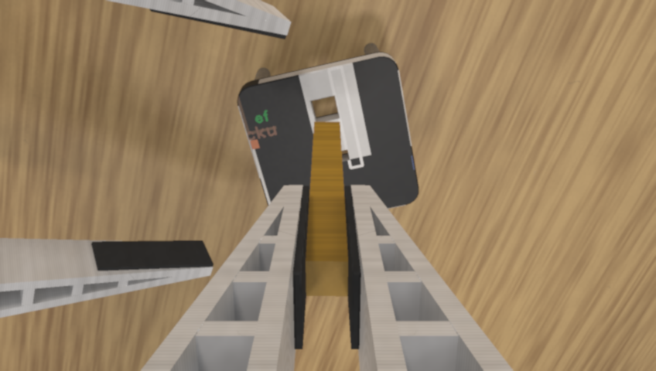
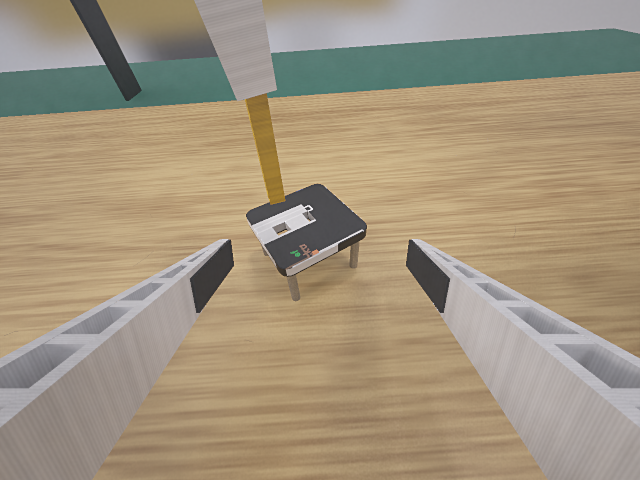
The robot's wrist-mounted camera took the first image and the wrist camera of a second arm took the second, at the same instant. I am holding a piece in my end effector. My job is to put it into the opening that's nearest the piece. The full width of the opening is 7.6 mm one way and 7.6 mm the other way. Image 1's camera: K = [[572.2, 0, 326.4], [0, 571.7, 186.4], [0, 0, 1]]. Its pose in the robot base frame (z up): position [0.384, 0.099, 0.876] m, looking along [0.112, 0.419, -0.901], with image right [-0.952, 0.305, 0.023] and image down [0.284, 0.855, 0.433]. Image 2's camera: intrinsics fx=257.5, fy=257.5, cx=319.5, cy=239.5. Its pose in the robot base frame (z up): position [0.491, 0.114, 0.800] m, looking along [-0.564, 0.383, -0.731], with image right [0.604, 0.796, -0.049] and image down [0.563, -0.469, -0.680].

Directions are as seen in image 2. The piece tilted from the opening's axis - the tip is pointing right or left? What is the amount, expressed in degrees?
0°
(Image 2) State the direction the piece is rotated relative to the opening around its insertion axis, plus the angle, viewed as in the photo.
clockwise, 13°
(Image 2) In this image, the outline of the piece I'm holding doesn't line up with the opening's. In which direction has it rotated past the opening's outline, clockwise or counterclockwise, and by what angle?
Clockwise, 13°.
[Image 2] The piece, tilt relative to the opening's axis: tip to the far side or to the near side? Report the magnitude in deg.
far side, 1°
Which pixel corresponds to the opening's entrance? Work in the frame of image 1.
(325, 109)
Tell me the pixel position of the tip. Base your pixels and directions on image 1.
(327, 133)
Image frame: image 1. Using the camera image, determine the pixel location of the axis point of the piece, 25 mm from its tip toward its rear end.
(327, 170)
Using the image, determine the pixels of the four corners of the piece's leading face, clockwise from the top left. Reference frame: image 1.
(314, 121), (339, 121), (339, 145), (314, 145)
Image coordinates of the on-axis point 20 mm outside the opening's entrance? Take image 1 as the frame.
(326, 132)
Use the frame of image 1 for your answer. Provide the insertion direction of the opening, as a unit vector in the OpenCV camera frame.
[-0.02, -0.43, 0.90]
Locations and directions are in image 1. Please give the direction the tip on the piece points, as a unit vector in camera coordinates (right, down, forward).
[0.00, -0.44, 0.90]
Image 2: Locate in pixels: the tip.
(276, 198)
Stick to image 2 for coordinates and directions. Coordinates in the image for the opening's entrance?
(281, 228)
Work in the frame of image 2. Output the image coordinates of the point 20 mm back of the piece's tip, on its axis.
(268, 160)
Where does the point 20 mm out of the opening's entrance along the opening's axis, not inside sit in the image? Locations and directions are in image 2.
(275, 198)
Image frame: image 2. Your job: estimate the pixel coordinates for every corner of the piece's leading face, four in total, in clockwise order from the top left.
(267, 195), (281, 192), (285, 201), (270, 204)
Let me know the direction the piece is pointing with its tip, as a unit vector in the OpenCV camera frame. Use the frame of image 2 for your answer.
[0.04, 0.67, 0.75]
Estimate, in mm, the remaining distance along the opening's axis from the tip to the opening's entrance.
20 mm
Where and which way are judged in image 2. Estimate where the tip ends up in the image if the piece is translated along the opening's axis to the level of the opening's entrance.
(282, 227)
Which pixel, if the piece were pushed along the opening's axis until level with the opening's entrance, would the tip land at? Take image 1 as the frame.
(325, 111)
